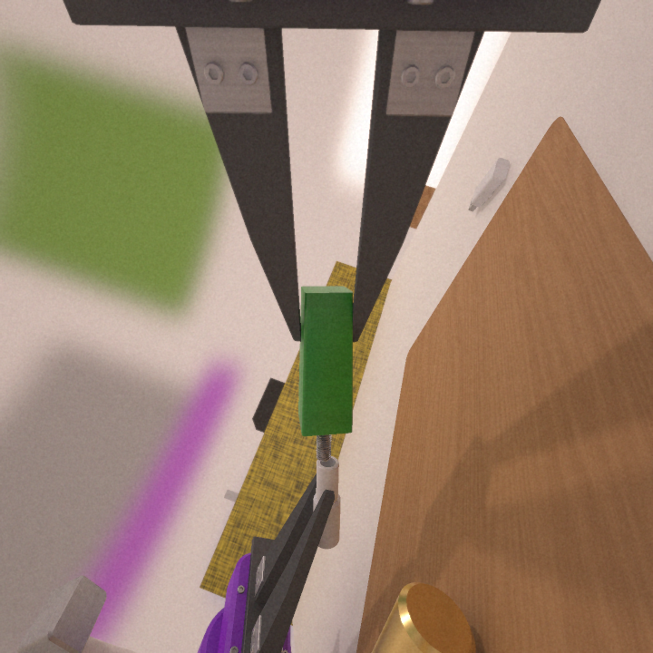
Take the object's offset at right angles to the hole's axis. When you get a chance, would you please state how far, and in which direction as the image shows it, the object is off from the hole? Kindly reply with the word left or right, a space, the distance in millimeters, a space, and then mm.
left 2 mm

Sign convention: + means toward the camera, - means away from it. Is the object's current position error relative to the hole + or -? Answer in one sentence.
The error is +.

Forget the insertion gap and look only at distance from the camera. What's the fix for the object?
Move it away from the camera.
